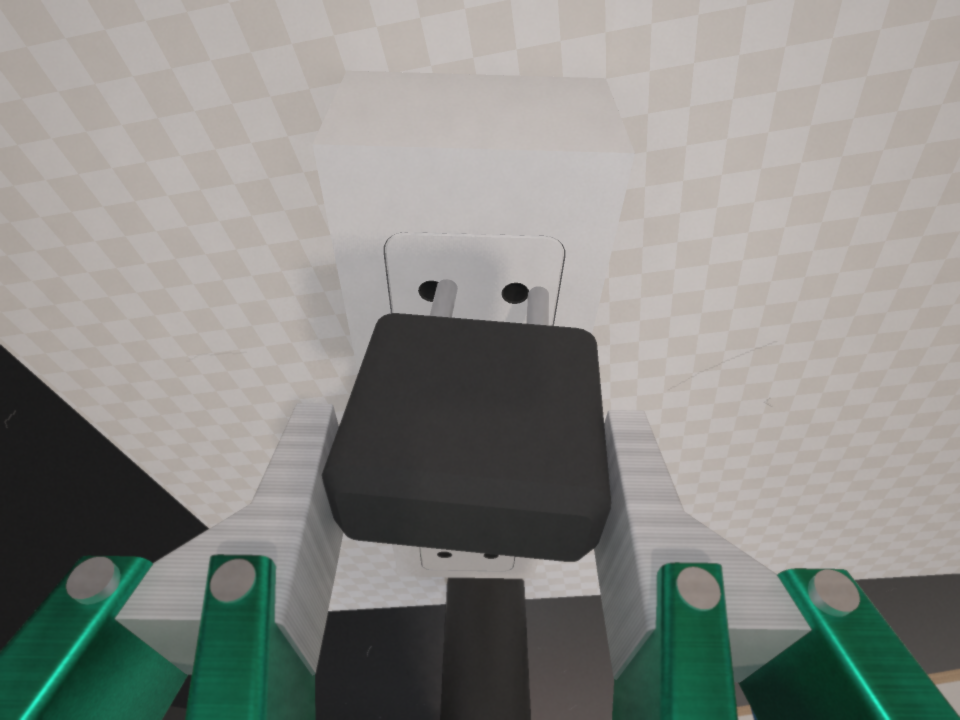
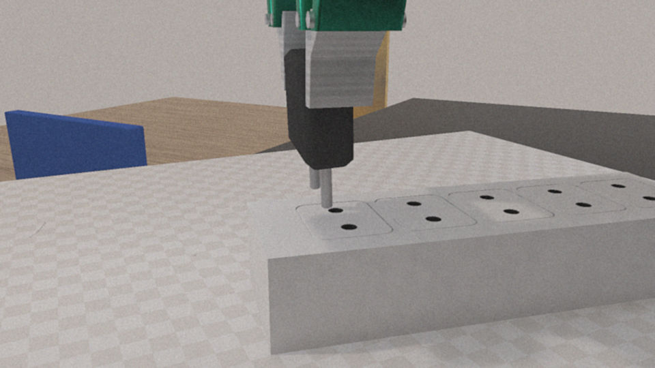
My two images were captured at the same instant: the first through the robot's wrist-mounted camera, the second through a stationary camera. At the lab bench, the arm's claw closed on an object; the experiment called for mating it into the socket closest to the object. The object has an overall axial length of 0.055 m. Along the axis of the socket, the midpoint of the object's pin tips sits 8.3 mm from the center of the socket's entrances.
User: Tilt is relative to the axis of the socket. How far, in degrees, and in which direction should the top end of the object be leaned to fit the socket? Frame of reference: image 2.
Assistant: 2° to the right

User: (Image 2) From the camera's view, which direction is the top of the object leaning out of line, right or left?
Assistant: Left

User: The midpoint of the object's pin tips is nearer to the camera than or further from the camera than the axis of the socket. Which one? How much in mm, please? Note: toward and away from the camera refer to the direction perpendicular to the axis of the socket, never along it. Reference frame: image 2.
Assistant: further, 1.9 mm

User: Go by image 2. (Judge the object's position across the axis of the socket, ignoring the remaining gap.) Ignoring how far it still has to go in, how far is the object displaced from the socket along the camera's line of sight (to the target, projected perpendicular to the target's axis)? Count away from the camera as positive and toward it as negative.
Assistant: +1.9 mm

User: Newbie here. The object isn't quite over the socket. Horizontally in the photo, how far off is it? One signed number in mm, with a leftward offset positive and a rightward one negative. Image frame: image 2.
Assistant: +8.4 mm

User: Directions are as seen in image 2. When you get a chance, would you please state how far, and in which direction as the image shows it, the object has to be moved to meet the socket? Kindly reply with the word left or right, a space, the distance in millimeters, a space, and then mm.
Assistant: right 8.4 mm

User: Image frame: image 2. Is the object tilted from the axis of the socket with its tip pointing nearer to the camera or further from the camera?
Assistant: further

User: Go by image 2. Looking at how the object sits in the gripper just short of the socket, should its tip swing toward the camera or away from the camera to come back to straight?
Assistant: Its tip should swing 6° toward the camera.

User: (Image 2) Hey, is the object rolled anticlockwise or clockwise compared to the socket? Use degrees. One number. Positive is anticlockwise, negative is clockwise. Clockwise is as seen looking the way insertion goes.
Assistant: 0

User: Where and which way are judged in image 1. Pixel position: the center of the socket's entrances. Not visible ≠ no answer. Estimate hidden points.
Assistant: [473, 292]

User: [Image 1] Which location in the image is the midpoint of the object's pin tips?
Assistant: [492, 290]

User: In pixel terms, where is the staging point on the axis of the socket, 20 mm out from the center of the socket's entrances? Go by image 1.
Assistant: [472, 355]

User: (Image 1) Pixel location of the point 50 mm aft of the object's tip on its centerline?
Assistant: [466, 496]

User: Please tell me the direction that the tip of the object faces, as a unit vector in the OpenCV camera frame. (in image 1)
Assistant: [0.09, -0.68, 0.72]

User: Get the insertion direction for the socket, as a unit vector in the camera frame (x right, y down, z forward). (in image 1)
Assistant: [0.01, -0.73, 0.69]

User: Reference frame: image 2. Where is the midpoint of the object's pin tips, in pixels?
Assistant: [320, 196]

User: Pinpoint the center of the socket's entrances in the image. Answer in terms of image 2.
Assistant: [342, 218]

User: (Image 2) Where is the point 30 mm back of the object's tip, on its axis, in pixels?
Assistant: [318, 123]

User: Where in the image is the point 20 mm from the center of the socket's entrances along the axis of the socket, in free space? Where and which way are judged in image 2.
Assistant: [342, 169]

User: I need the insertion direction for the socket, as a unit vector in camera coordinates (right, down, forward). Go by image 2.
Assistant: [0.00, 0.96, 0.29]

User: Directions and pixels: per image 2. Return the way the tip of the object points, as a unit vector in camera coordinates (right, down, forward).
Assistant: [0.03, 0.92, 0.39]

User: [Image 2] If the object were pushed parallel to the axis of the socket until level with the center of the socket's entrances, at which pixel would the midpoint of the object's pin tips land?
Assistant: [320, 216]

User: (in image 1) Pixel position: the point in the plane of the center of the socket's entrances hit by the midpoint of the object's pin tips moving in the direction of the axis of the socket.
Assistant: [492, 265]
